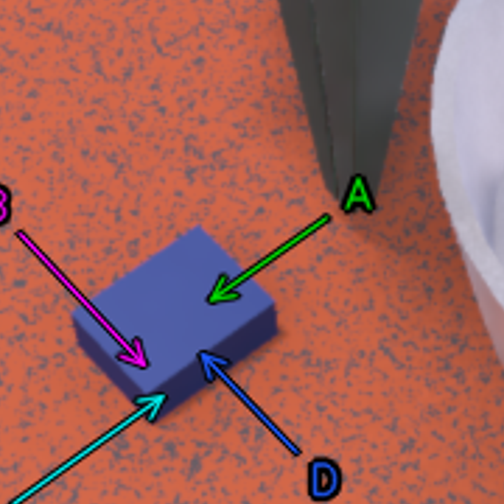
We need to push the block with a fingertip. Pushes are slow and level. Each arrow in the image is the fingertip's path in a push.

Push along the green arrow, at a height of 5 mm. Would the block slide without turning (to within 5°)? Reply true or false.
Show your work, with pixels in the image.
The push goes from (326, 217) to (212, 299).
In the image, it goes mostly left.
The center of mass is at (175, 323).
The push's line passes through the center of mass.
Pushing left, through the center of mass, slides it with almost no turn.
Answer: true
